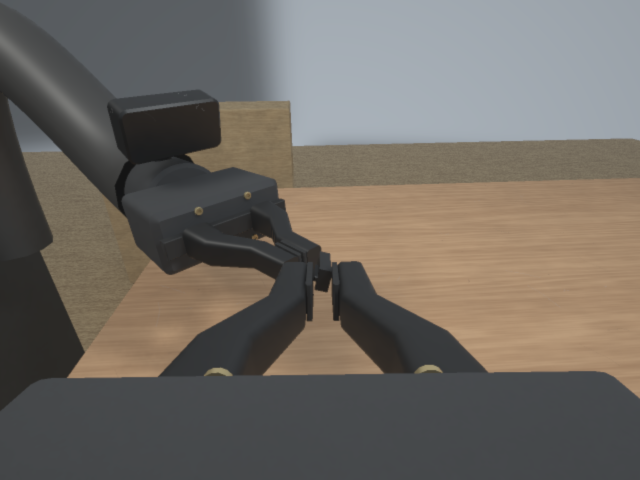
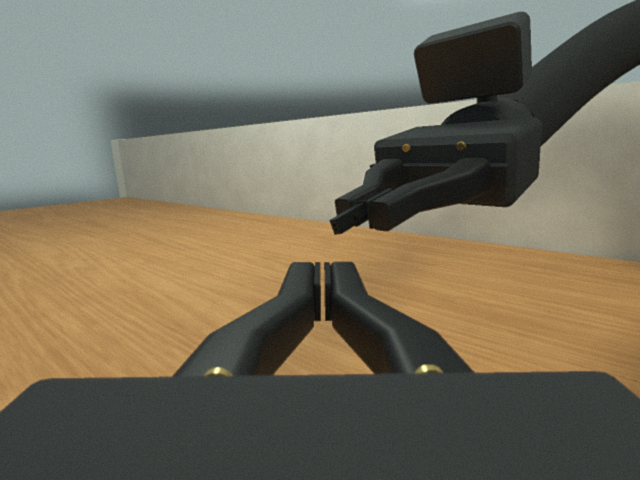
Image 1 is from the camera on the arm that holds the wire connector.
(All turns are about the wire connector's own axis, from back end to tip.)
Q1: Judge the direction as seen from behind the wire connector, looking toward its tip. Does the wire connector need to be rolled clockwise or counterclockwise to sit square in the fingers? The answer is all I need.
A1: Counterclockwise
